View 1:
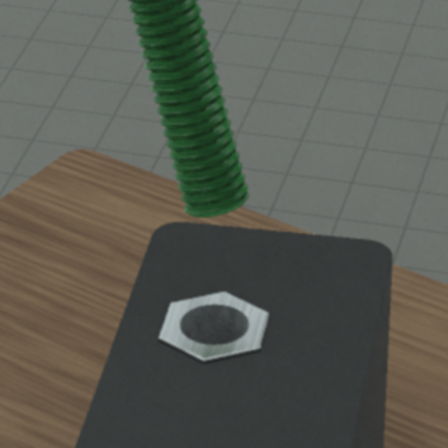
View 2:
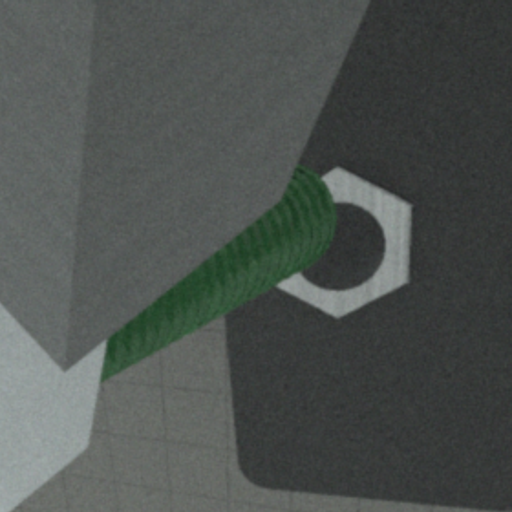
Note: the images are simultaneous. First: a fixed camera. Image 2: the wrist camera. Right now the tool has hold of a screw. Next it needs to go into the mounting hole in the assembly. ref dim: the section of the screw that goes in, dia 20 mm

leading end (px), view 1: [217, 204]
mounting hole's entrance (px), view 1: [214, 324]
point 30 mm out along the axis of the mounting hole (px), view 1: [213, 238]
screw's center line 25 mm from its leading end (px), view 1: [196, 125]
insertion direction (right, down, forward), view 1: [-0.01, 0.78, 0.62]
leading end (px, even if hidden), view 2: [290, 216]
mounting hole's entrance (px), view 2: [337, 247]
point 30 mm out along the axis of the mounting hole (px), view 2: [304, 310]
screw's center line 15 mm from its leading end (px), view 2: [246, 238]
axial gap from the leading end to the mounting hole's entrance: 29.4 mm
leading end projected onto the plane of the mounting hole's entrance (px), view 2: [326, 161]
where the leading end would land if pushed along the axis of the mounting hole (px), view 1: [218, 287]
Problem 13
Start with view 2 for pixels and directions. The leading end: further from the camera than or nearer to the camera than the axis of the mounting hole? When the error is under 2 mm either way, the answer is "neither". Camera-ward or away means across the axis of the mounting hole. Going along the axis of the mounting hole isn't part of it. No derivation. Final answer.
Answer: nearer
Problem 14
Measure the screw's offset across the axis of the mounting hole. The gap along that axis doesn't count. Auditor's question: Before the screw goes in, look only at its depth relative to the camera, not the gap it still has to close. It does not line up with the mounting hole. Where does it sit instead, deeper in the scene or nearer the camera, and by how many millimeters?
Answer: Nearer the camera, 15.0 mm
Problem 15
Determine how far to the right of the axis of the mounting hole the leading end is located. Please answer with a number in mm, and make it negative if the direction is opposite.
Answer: -11.5
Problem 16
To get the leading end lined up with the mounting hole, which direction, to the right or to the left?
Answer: right
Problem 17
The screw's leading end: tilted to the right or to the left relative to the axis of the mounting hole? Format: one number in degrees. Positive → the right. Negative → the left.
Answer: 17.4
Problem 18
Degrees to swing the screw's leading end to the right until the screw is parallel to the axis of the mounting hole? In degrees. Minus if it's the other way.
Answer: -17.4
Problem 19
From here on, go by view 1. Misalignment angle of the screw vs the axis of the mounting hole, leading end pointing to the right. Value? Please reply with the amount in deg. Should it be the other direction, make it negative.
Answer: 13.6
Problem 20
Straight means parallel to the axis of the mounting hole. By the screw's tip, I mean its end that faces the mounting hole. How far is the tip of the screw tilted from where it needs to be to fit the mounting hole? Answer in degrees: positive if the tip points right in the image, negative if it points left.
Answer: +13.6°
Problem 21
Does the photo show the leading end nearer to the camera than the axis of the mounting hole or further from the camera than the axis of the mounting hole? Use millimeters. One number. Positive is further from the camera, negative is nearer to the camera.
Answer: 18.9
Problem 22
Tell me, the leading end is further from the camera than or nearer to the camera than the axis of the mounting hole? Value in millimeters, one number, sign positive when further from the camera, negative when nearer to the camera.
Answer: 18.9
